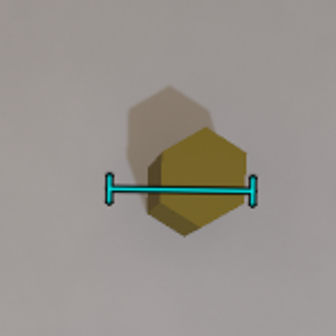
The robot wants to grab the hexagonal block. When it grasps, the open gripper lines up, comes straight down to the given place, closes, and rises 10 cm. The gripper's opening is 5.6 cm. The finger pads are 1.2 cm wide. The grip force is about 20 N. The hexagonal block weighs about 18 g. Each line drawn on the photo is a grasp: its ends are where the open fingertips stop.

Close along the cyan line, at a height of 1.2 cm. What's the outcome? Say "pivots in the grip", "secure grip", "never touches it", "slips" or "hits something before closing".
secure grip
